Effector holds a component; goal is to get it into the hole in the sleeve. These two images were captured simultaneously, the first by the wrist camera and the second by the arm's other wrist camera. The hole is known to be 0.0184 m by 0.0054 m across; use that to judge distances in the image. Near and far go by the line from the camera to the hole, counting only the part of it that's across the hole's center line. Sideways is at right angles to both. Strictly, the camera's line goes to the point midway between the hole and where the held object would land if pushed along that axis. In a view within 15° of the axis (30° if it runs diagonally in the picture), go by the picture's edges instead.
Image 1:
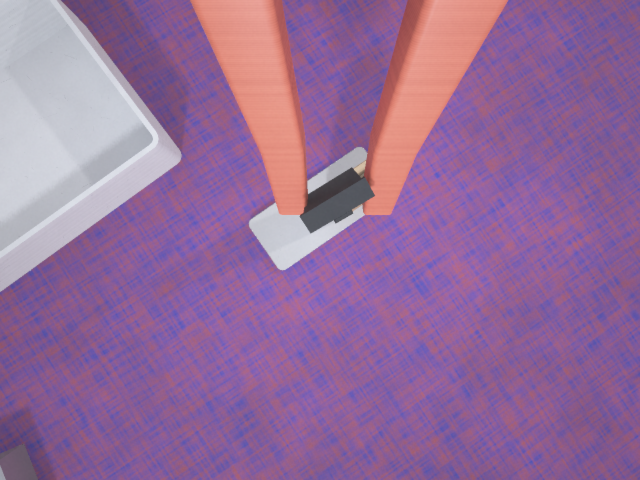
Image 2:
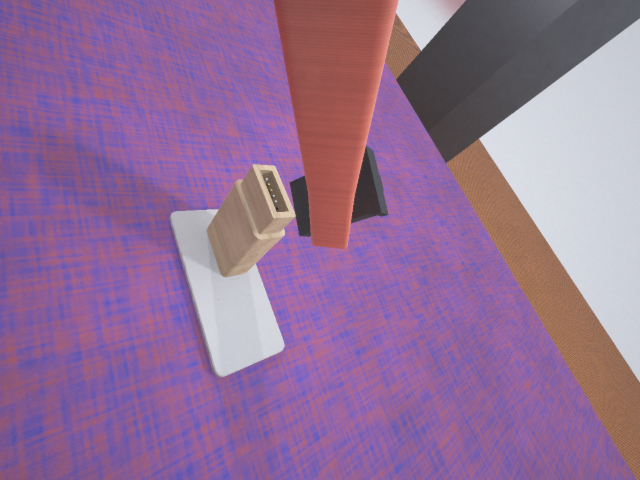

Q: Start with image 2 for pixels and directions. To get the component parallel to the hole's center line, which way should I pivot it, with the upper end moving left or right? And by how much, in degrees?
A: Left, 21 deg
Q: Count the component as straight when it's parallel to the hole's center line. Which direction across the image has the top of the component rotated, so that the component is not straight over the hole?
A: Right
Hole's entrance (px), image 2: x=274, y=190
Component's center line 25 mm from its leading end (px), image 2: x=367, y=183
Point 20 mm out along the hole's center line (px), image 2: x=302, y=155
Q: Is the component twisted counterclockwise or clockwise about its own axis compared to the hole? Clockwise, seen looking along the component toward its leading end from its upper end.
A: Clockwise
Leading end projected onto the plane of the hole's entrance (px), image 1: x=330, y=193
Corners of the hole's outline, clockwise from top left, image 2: x=259, y=169, x=272, y=170, x=289, y=211, x=276, y=212
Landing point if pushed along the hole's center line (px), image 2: x=282, y=226
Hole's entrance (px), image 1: x=365, y=176
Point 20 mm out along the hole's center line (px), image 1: x=377, y=161
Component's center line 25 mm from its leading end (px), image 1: x=336, y=203
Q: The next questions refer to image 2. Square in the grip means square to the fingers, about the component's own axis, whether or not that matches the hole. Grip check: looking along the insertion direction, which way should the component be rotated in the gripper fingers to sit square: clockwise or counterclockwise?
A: Clockwise
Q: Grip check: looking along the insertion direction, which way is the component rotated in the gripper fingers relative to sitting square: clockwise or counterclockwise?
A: Counterclockwise
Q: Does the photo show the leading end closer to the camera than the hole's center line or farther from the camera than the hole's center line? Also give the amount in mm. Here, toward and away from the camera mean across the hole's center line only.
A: Closer, 10.7 mm
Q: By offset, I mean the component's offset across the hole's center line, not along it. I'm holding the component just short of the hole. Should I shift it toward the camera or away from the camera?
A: I should shift it away from the camera.
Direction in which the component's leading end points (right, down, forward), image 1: [0.00, -0.34, 0.94]
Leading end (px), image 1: x=332, y=187
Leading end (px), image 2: x=298, y=209
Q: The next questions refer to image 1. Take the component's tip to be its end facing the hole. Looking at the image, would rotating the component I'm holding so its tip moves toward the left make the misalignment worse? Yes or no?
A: No
